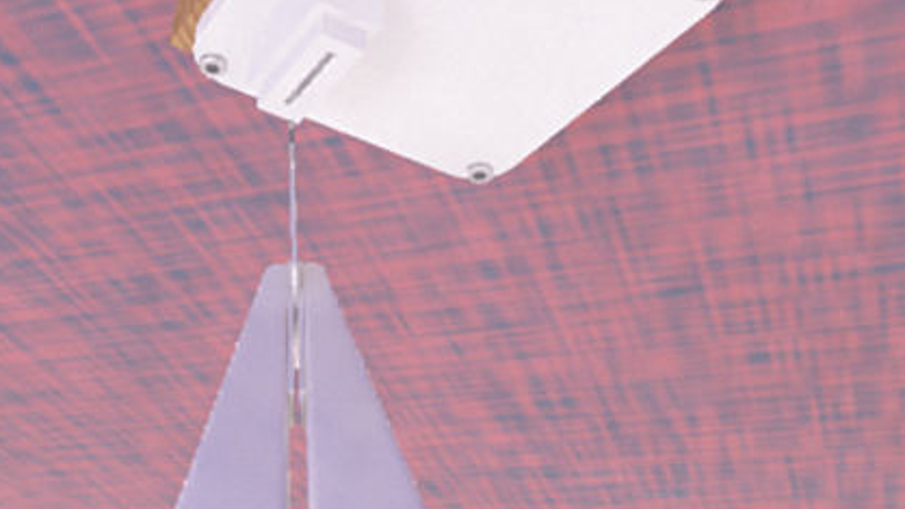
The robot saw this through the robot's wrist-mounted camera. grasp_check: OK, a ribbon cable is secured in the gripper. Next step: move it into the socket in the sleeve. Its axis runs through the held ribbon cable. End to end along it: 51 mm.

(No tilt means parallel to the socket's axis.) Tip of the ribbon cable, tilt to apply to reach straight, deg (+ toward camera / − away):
30.1°

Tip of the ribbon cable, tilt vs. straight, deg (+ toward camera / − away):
-30.1°

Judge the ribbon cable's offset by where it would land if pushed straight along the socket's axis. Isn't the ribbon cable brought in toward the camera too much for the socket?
No

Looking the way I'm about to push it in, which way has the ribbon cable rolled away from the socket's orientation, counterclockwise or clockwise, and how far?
Counterclockwise, 31.0°.

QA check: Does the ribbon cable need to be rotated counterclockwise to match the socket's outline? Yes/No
No

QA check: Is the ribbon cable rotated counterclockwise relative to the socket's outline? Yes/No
Yes

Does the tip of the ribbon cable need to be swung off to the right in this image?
Yes.

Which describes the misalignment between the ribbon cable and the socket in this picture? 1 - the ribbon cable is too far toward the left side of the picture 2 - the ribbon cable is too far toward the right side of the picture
1

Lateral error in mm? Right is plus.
-1 mm
